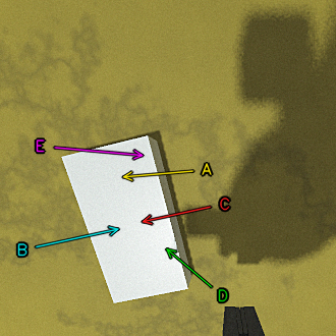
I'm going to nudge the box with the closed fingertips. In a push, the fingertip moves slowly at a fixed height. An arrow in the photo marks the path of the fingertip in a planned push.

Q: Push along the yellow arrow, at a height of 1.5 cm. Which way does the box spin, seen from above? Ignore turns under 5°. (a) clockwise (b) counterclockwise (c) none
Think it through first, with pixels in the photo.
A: The push goes from (193, 171) to (123, 176).
In the photo, it goes mostly left.
The center of mass is at (134, 224).
The push's line passes above the center of mass.
Pushing left, above the center of mass, turns it counterclockwise.
Answer: b
